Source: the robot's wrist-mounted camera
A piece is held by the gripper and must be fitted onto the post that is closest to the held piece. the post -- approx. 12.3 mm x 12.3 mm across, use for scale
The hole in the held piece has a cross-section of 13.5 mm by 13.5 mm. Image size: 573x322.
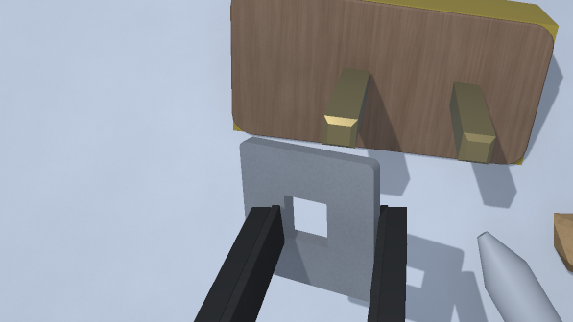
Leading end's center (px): [313, 213]
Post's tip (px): [338, 134]
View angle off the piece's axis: 44°
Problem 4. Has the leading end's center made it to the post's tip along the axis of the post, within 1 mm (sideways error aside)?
No
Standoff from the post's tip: 0.0393 m
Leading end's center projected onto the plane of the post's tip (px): [336, 142]
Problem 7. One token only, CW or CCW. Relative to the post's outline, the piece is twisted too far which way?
CCW
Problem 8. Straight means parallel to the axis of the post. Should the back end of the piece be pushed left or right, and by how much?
Right, 21°
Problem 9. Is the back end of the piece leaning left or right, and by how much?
Left, 21°
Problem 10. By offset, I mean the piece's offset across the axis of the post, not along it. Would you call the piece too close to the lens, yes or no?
No
